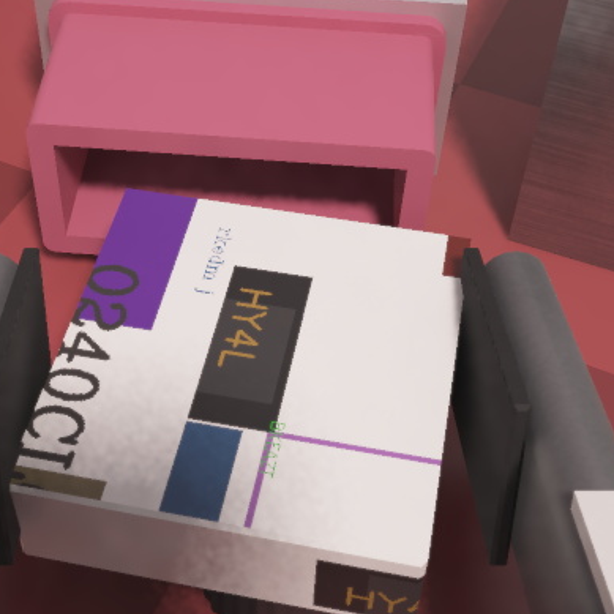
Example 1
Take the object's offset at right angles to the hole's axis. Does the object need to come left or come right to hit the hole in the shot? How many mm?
Left, 10.1 mm

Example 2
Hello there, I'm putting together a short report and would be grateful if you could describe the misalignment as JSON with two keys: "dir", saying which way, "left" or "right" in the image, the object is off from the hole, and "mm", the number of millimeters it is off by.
{"dir": "right", "mm": 10.1}

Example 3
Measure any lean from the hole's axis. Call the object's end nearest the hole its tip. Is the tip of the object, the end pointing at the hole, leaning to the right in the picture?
Yes

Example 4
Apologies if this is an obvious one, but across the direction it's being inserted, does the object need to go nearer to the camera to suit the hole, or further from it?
further

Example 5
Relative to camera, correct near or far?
Far

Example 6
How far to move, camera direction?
3.2 mm away from the camera.
